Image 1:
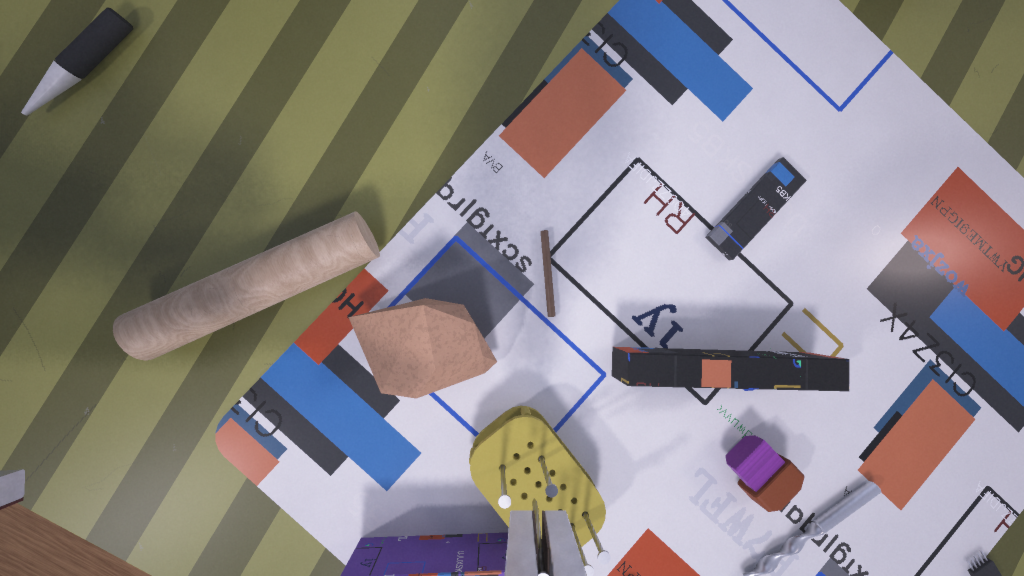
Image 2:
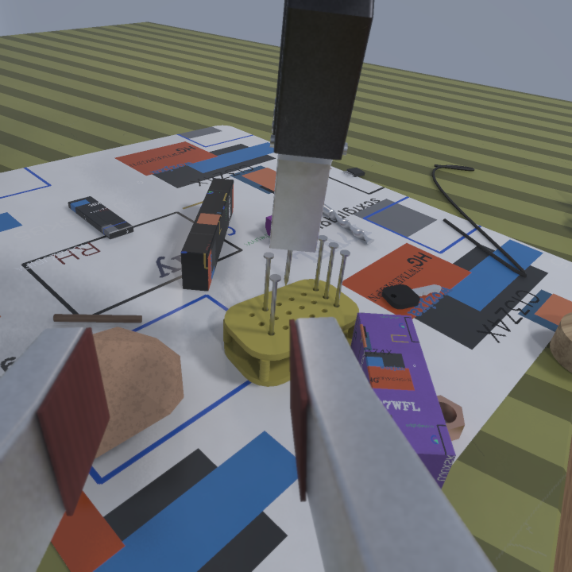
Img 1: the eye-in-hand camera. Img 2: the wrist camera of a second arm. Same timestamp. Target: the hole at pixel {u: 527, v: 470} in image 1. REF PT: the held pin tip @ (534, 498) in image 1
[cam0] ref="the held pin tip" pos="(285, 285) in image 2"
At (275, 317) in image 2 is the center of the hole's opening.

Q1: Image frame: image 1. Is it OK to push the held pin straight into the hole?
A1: Not yet. Swing the held pin's back end 3.3° right, pivoting on its tip. Shift the held pin 4 mm toward the camera. Then slide it straight in.
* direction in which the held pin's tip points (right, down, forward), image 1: [0.00, 0.00, 1.00]
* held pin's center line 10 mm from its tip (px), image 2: (287, 269)
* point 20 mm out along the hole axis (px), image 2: (277, 287)
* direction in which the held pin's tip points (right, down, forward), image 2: [-0.10, 0.78, 0.61]
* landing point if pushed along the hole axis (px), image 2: (282, 317)
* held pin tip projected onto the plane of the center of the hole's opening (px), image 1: (529, 478)
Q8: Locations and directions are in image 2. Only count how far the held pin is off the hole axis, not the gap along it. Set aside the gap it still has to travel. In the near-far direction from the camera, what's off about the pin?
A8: It's too far from the camera.
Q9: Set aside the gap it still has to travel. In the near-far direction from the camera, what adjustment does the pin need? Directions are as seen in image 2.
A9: Move it nearer the camera.
